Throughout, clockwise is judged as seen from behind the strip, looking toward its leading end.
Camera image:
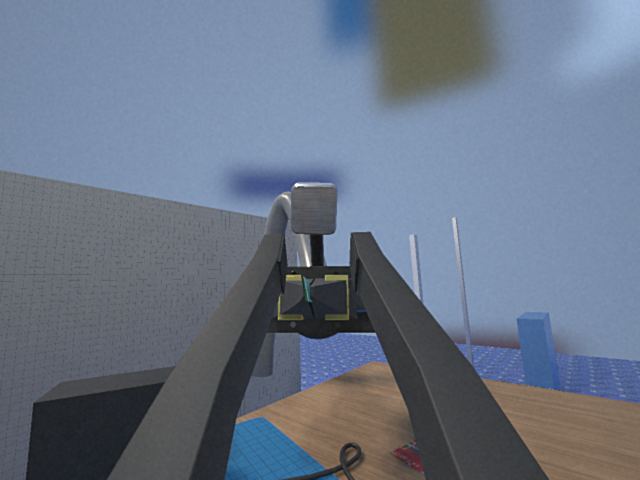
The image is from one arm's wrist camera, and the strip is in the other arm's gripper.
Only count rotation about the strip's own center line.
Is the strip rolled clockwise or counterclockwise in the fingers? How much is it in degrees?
clockwise, 11 degrees
